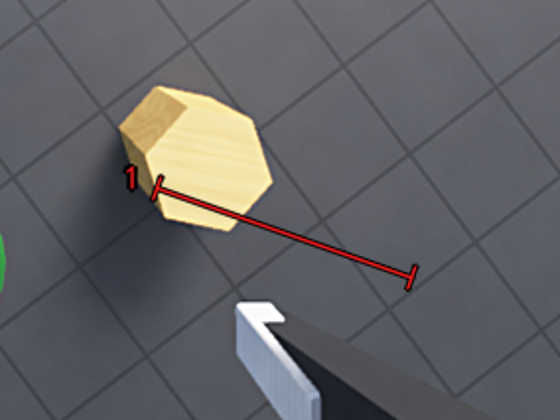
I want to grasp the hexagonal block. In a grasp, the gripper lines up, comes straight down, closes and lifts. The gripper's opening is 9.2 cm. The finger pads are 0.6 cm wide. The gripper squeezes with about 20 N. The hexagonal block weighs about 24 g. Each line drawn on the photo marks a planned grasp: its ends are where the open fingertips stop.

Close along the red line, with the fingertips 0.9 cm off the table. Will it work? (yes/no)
no
